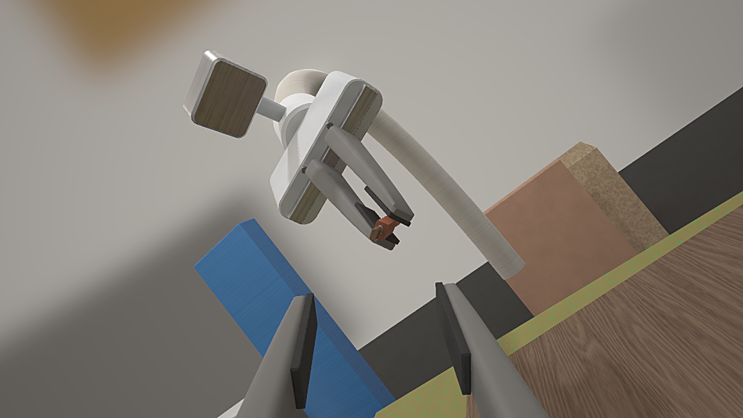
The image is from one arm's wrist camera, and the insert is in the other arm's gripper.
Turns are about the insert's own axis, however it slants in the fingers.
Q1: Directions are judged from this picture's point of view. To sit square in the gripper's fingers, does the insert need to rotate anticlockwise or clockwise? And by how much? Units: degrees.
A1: clockwise, 11 degrees
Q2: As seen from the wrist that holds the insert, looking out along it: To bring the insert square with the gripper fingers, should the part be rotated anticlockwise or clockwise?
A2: anticlockwise
